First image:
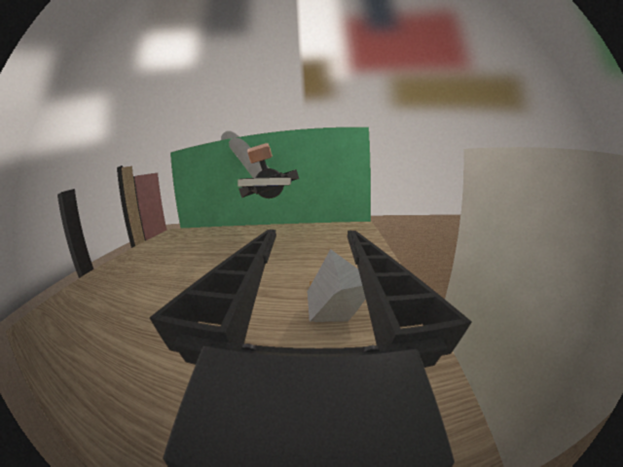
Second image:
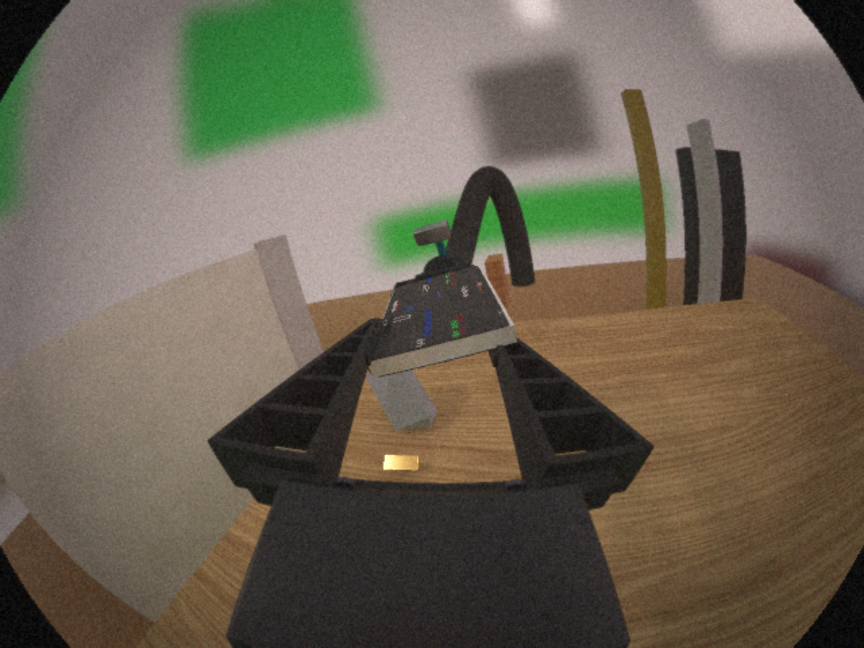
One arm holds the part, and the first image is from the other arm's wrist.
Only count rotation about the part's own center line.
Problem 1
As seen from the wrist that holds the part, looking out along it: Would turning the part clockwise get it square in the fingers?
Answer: Yes
